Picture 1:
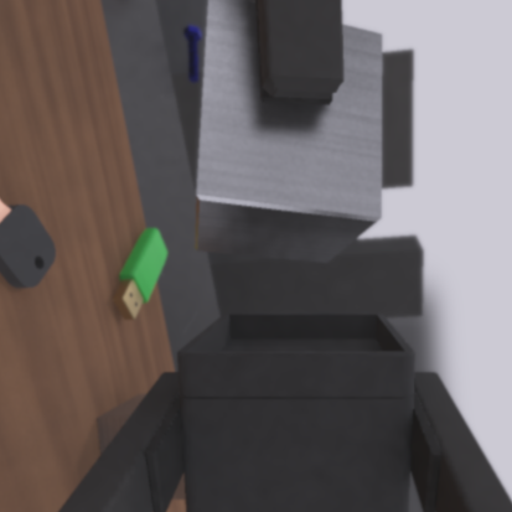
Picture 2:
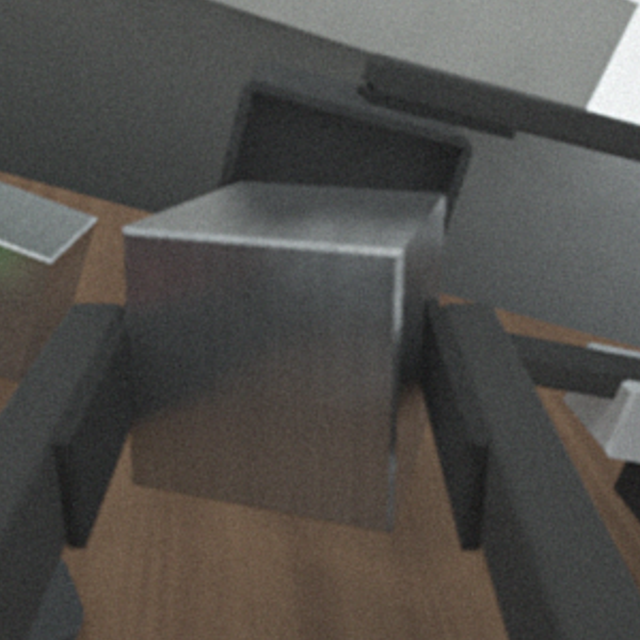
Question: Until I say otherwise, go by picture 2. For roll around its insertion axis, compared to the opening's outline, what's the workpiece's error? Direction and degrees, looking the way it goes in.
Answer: Counterclockwise 16°
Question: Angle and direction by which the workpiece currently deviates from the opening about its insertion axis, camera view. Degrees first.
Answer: 16° counterclockwise
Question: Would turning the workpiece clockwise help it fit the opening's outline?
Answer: Yes.
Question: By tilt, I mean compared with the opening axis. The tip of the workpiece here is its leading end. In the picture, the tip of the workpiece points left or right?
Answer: right
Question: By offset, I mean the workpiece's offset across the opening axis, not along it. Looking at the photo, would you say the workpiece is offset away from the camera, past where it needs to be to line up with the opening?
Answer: Yes
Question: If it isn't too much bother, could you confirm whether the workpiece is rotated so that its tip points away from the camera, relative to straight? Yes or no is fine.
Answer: Yes
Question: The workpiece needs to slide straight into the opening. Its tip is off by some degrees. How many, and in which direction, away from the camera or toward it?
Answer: 8 degrees, away from the camera.
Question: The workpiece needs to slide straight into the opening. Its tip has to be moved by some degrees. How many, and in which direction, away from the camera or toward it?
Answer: 8 degrees, toward the camera.
